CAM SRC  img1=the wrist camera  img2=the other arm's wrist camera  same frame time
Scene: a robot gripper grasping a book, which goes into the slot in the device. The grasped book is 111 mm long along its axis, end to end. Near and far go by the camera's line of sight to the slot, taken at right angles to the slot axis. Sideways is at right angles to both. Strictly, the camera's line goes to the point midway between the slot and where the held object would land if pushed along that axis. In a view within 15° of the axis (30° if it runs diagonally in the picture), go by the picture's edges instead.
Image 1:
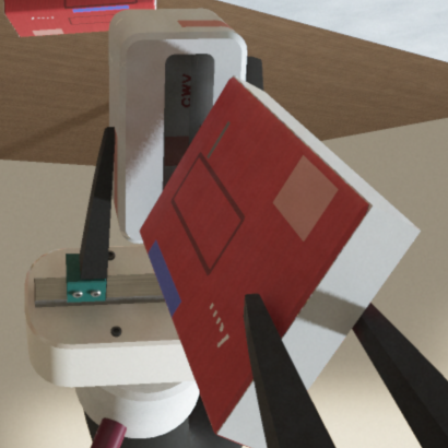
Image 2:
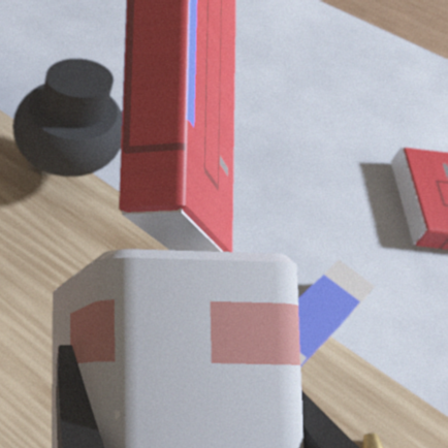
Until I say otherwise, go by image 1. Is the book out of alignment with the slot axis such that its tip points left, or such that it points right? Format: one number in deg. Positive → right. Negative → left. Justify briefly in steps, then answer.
Tip at (200, 164)
50 mm back along its center line: (239, 224)
If it were straight, that would be at (232, 224)
The difference has a component of 6.7 px right
At about 3.64 px/mm, that's 6.7 / 3.64 = 1.8 mm
Its back end leans asin(1.8 / 50) = 2° that way, so its tip points left
=> -2

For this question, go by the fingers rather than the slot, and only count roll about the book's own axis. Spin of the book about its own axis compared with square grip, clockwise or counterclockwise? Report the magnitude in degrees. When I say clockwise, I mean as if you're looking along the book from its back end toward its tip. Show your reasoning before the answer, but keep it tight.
Across its tip, its midline runs from (155, 239) to (248, 85)
Square in the fingers, that would run from (197, 247) to (204, 74)
So it's rolled about 29° clockwise
=> 29 degrees clockwise

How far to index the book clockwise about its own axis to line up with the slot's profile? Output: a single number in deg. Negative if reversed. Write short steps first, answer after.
Across its tip, its midline runs from (155, 239) to (248, 85)
Matched to the slot, that would run from (197, 247) to (204, 74)
So it's rolled about 29° clockwise
=> -29

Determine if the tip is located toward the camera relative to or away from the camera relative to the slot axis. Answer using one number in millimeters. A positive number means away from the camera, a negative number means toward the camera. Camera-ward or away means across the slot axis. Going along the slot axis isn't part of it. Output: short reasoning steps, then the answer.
Image 1: tip at (200, 164), slot at (187, 147)
Image 2: tip at (182, 239), slot at (164, 273)
Let g be the gap along the axis, d the offset away from image 1's camera, and s the offset to the right in image 1
s ≈ 1.3 mm
In image 1 it looks 7.2 mm out along the axis: 0.35 g + 0.94 d - 0.01 s = 7.2
In image 2 it looks 8.0 mm out along the axis: 0.99 g + 0.09 d - 0.09 s = 8.0
Solving: g = 7.8 mm, d = 4.8 mm
=> 4.8
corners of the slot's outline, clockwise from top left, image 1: (165, 54), (215, 53), (207, 231), (161, 233)
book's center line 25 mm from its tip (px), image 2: (184, 138)
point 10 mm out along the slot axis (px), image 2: (164, 232)
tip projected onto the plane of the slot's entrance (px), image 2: (182, 271)
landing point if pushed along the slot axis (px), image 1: (196, 156)
